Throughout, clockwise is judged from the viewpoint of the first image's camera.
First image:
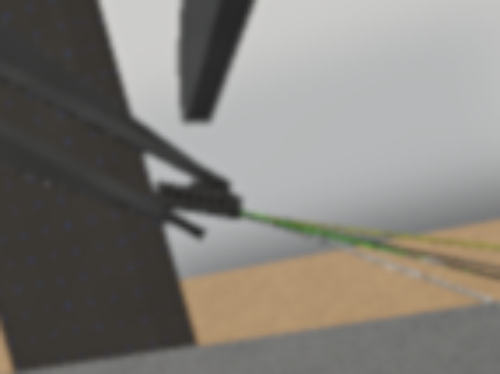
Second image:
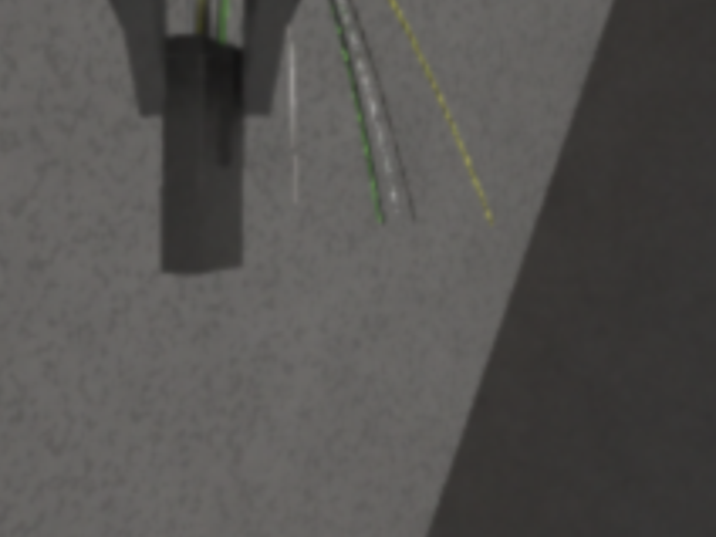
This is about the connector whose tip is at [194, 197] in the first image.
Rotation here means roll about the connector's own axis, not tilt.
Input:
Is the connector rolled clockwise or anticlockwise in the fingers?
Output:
Anticlockwise
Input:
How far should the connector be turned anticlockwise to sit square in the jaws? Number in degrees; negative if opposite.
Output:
-19
